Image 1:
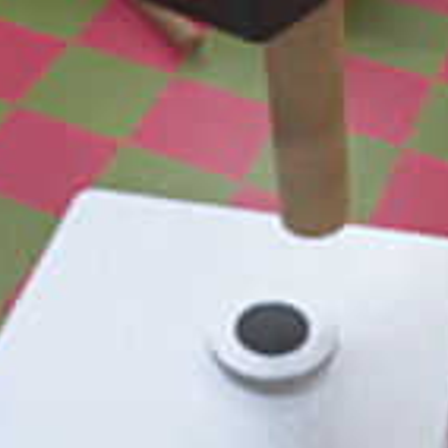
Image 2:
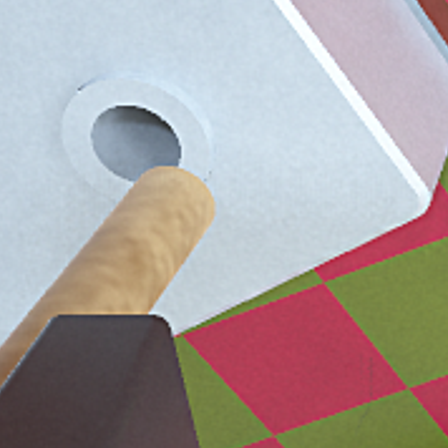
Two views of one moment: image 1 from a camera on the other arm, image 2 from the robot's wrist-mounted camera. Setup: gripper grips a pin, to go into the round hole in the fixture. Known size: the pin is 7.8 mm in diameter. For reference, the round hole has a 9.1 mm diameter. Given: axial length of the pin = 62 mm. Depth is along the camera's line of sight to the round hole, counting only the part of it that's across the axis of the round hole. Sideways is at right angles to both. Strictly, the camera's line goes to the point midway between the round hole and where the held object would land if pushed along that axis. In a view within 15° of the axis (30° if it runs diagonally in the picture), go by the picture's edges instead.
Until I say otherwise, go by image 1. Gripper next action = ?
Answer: Swing the pin's rear end 2.6° right, pivoting on its tip. Move the pin 5.2 mm left and 6.0 mm closer to the camera. Then guide it straight in.
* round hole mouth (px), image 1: (272, 328)
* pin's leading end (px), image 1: (314, 219)
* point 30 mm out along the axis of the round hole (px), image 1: (263, 127)
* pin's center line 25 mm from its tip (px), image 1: (302, 37)
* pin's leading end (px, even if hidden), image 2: (177, 199)
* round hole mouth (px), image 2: (136, 145)
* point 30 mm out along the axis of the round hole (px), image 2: (24, 301)
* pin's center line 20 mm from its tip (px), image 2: (95, 306)
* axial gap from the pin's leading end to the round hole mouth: 11.8 mm
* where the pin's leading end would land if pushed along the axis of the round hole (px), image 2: (212, 143)
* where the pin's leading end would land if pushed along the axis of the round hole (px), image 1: (315, 291)

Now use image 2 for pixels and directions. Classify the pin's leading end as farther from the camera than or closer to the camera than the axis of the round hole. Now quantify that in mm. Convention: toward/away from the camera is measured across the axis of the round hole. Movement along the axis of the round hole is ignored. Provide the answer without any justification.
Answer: closer, 5.1 mm

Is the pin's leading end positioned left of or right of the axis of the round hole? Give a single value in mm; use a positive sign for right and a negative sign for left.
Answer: 6.0

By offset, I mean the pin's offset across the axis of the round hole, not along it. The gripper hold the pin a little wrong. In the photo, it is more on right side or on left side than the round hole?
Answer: Right side
